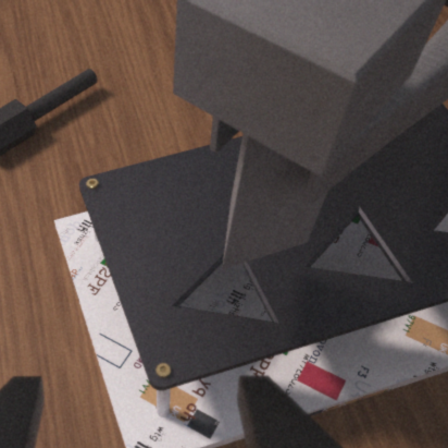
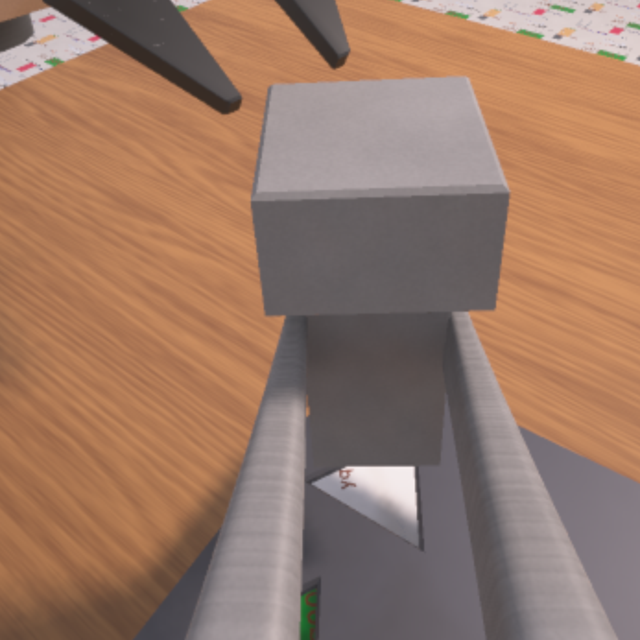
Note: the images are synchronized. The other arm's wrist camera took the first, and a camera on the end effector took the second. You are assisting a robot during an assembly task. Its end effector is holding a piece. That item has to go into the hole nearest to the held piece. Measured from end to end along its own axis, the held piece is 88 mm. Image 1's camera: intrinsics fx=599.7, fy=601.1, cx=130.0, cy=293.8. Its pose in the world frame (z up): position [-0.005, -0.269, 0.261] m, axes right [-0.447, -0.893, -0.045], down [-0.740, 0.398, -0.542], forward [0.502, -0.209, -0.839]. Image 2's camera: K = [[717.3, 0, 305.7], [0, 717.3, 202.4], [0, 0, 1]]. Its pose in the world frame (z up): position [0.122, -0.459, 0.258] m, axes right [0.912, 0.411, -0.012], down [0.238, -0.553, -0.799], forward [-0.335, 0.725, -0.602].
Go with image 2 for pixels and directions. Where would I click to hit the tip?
(374, 436)
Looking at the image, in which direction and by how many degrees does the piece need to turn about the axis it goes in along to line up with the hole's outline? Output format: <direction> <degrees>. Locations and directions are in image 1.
clockwise 32
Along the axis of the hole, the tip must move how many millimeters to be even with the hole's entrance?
29 mm
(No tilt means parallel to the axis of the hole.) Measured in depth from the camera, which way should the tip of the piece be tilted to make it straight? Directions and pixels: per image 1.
Toward the camera
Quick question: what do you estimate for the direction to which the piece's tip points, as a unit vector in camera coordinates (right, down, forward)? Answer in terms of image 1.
[0.03, 0.50, 0.87]
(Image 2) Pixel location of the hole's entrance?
(379, 482)
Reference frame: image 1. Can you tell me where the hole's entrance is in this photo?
(228, 289)
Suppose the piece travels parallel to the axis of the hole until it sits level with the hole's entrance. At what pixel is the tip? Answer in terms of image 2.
(370, 499)
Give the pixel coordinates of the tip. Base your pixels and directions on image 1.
(253, 235)
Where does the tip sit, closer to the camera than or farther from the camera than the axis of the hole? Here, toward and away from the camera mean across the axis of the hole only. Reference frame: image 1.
Farther
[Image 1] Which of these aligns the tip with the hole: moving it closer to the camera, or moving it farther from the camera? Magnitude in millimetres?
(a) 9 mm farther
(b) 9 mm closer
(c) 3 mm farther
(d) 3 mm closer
d
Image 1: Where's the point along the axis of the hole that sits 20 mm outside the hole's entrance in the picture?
(234, 256)
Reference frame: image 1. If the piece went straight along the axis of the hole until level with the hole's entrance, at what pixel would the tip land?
(243, 284)
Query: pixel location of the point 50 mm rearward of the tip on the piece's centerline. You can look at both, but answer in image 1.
(282, 122)
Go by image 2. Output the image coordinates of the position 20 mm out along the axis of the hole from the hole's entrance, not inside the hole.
(383, 439)
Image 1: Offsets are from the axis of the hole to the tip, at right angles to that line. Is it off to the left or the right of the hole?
right
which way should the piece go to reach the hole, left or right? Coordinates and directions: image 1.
left
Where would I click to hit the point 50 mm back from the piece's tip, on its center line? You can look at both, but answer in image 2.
(373, 286)
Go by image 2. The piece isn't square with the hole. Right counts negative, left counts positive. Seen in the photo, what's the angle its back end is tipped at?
3°
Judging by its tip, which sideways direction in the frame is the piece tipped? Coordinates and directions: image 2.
Right
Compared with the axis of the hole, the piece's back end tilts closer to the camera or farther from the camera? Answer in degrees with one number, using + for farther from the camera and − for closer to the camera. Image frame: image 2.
1
